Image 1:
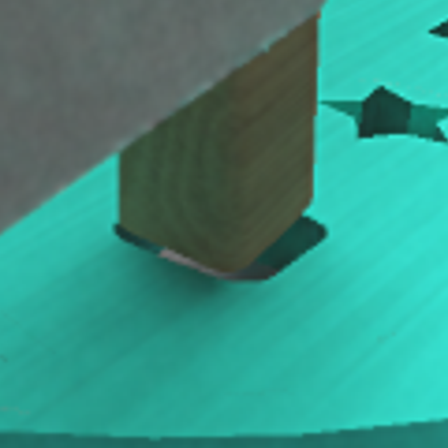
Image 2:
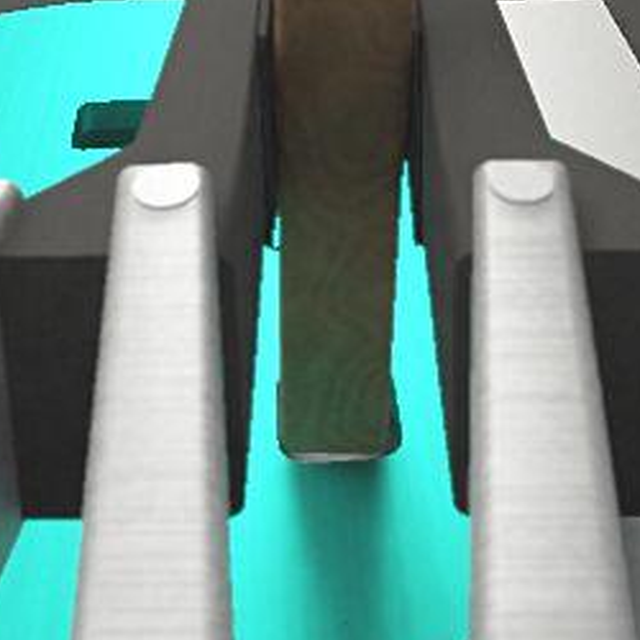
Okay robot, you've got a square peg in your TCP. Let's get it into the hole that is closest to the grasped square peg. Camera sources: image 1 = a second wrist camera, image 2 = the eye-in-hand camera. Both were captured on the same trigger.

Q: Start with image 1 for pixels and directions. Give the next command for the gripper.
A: Tilt the square peg's top 5.8° right and 13.2° away from the camera, pivoting on its lower end. Twist it 3.8° counterclockwise, as seen from its top. Shift the square peg 0.7 mm right. Then slide it straight in.
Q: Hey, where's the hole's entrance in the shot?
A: (222, 228)
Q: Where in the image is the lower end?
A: (216, 206)
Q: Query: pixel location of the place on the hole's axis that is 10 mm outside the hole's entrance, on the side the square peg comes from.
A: (239, 112)
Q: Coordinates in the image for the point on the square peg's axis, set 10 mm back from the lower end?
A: (218, 103)
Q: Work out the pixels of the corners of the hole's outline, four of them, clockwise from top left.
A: (99, 231), (195, 174), (340, 225), (253, 289)
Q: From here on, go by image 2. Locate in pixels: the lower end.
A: (333, 401)
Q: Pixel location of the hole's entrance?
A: (337, 410)
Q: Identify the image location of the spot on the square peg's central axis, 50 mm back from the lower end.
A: (340, 105)
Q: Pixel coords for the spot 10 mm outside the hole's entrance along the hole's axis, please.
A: (336, 342)
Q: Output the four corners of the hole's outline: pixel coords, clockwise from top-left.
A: (276, 369), (390, 362), (404, 455), (279, 462)
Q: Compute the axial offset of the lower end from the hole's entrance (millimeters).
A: 1.9 mm
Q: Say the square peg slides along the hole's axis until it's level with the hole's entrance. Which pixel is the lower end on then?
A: (333, 414)
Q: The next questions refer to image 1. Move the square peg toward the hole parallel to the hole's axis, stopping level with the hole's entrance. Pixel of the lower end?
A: (213, 228)
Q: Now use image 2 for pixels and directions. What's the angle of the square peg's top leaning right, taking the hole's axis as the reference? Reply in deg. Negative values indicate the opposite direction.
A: +1.7
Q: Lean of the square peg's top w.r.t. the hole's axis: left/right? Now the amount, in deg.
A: Right, 1.7°
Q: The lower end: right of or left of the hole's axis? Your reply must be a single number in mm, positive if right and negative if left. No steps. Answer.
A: -0.5
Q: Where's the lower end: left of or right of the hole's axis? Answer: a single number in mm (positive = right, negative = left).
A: -0.5
